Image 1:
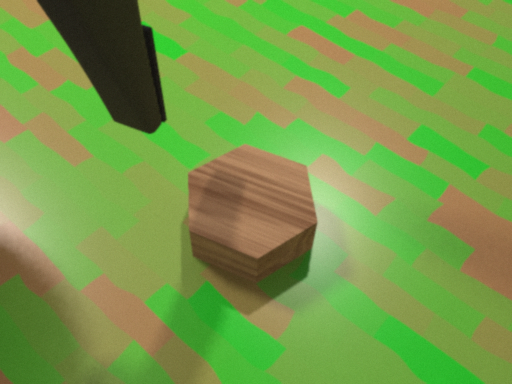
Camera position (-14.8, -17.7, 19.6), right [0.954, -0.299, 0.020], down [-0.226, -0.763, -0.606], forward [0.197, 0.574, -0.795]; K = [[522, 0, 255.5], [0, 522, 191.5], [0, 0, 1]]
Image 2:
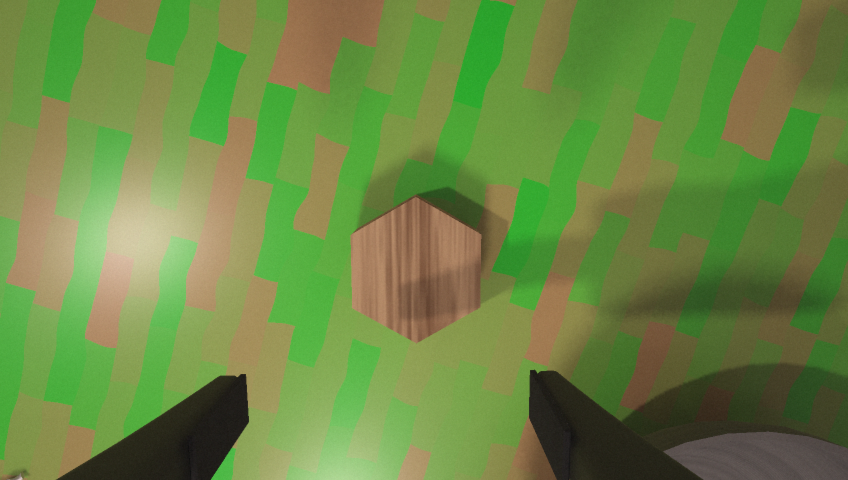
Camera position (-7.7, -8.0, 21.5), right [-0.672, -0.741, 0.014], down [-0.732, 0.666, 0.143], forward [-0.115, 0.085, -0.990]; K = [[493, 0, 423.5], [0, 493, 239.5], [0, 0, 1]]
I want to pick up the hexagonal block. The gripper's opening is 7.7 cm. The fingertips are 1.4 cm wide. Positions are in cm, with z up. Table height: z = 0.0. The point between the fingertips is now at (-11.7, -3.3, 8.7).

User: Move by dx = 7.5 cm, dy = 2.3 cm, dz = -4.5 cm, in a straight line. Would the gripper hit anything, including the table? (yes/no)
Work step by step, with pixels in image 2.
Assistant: Path of the gripper's tip: (389, 395) to (203, 229)
Height above the table: 8.7 cm to 4.2 cm
Nothing is in the way.
Answer: no
